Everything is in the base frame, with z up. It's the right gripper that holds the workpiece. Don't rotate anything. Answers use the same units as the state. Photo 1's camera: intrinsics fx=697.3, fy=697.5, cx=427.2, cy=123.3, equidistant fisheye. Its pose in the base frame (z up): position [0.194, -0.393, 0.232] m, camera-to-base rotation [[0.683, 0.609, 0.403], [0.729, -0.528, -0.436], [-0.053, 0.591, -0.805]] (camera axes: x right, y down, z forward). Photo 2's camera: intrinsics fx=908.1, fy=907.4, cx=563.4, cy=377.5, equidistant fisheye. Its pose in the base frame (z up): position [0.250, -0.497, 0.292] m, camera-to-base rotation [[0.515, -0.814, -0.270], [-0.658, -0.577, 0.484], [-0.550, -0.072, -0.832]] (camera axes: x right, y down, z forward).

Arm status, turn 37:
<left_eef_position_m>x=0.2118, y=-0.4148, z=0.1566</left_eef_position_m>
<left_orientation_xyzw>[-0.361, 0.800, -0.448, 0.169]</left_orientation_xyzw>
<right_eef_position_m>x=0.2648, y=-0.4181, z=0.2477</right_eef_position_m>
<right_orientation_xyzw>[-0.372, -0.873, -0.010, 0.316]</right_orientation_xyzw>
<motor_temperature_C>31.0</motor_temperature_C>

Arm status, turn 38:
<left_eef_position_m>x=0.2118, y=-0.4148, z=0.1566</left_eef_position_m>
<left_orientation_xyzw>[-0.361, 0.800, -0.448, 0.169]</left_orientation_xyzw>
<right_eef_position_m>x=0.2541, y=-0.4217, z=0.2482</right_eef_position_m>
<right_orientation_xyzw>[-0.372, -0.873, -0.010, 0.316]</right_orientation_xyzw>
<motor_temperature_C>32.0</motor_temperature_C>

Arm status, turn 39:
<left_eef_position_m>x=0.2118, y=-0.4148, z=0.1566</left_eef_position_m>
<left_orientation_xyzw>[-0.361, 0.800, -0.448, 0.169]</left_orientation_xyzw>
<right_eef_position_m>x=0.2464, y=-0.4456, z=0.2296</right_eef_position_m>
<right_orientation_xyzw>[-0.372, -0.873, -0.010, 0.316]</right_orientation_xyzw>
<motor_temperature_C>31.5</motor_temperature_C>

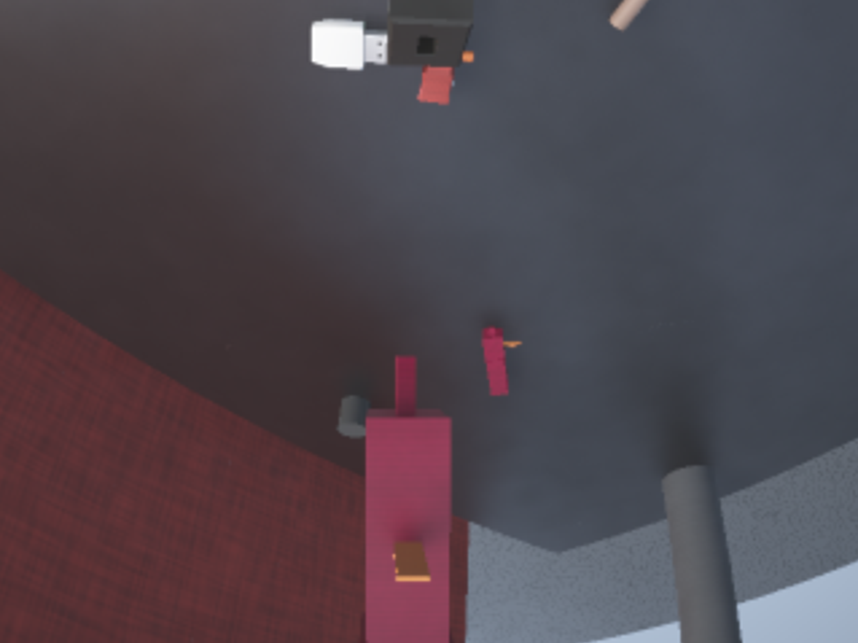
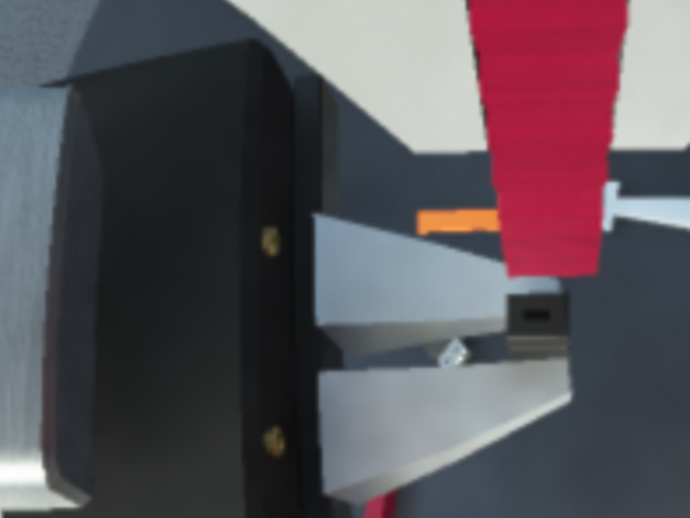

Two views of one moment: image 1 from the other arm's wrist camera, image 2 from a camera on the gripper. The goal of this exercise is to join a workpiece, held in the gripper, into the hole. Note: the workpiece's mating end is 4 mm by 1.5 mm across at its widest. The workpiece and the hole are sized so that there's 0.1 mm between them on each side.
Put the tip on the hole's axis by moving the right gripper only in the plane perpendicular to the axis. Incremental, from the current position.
x=0.0000, y=0.0026, z=0.0011
